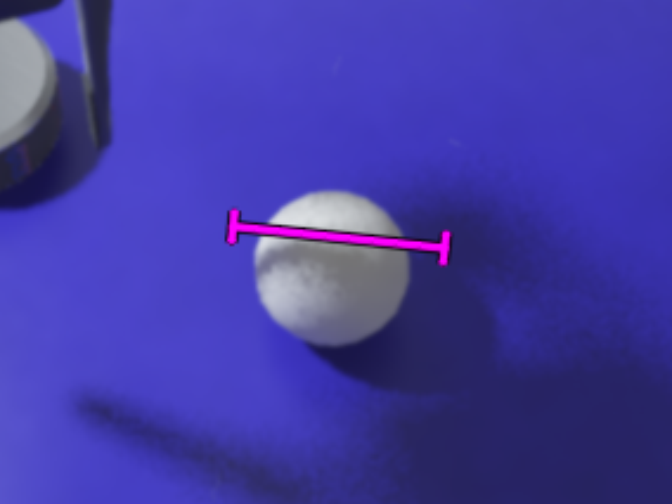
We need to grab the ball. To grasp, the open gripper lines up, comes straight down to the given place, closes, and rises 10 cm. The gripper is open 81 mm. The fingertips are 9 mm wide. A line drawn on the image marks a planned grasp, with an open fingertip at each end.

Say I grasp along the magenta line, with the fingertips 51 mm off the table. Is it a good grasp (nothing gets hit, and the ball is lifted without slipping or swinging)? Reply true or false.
false
